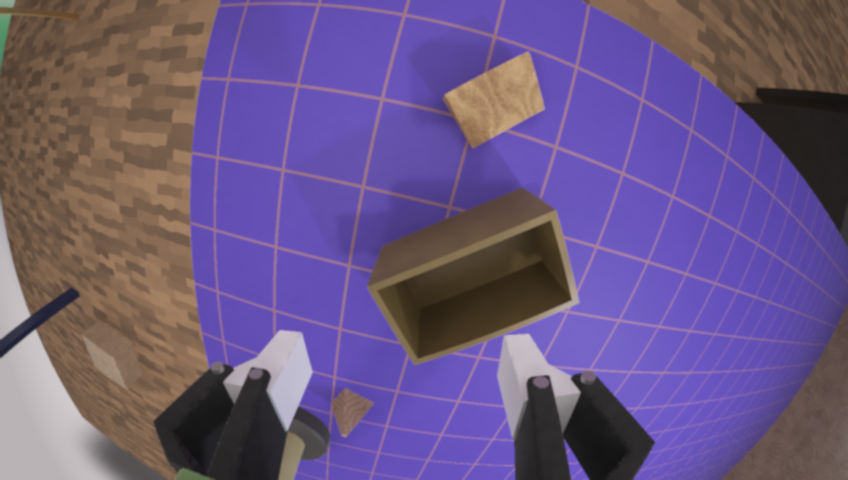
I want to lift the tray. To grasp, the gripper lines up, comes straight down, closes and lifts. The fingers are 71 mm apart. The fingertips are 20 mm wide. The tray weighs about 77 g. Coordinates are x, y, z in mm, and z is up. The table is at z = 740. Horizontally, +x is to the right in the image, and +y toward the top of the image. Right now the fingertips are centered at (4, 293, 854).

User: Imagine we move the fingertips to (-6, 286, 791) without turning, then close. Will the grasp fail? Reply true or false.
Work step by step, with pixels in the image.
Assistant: Open fingertips: (329, 289) and (458, 290)
Their height above the table: 51 mm
Way in: clear.
The fingers overlap it by 8 mm from their tips.
Width at the pads: 18 mm
Once gripped, the pads press on it about 15° from head-on.
Weight: about 77 g
Center of mass: (472, 269), 52 mm horizontally from the middle of where it's gripped
The pads can hold that.
Answer: false

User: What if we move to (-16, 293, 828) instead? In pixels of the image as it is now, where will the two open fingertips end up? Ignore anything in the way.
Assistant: (285, 313) and (443, 318)

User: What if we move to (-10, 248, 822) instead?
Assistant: (318, 378) and (451, 383)

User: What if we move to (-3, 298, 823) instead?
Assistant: (312, 300) and (471, 302)

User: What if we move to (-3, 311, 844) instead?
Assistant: (290, 300) and (482, 303)
